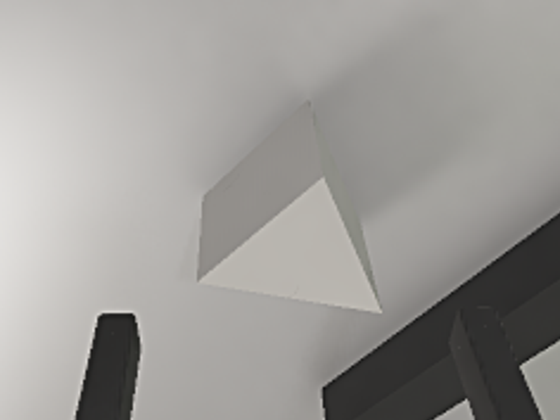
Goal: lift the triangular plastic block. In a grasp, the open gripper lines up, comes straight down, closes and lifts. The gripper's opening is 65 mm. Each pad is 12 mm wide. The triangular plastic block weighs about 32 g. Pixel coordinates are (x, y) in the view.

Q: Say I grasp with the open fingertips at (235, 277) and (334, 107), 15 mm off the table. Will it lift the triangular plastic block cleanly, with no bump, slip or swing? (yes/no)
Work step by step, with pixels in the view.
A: Way in: clear.
The fingers overlap it by 19 mm from their tips.
Width at the pads: 41 mm
Once gripped, the pads press on it about 5° from head-on.
Weight: about 32 g
Center of mass: (295, 215), 9 mm horizontally from the middle of where it's gripped
The pads can hold that.
Answer: yes
